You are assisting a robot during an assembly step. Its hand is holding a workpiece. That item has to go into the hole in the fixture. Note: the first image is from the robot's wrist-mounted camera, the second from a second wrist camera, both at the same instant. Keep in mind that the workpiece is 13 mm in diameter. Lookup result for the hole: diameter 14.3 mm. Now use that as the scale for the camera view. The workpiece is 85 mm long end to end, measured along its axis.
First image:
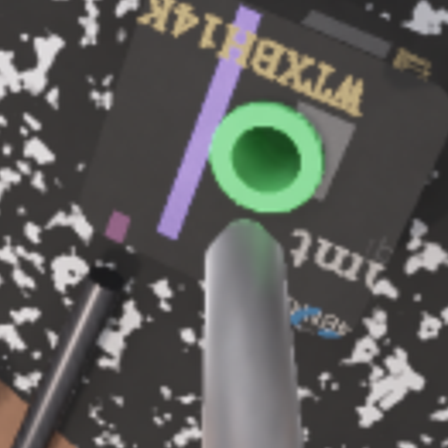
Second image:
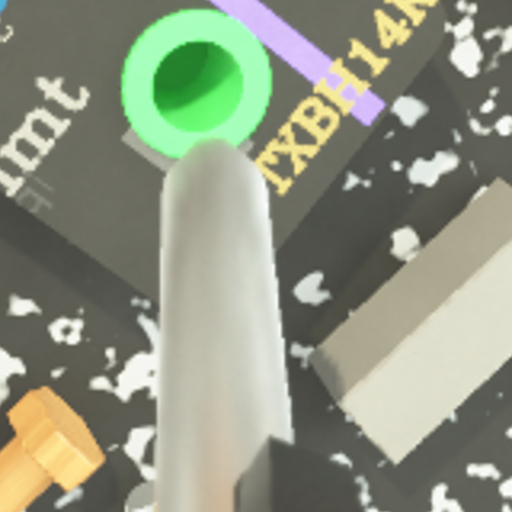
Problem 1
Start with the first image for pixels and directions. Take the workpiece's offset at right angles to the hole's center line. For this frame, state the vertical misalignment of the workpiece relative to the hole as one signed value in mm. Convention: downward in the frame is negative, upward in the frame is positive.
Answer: -3.2 mm

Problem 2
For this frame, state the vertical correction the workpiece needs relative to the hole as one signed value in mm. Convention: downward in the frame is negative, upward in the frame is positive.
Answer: +3.2 mm

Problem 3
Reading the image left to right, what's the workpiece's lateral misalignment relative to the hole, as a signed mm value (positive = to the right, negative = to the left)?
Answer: +3.3 mm

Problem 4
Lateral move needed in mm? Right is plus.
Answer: -3.3 mm

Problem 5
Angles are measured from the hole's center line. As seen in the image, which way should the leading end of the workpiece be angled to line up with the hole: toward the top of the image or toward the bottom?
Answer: bottom

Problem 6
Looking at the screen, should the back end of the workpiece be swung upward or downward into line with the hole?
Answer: upward

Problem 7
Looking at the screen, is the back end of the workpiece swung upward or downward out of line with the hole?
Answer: downward

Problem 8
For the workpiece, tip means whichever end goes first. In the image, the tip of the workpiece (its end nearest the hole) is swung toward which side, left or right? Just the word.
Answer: left
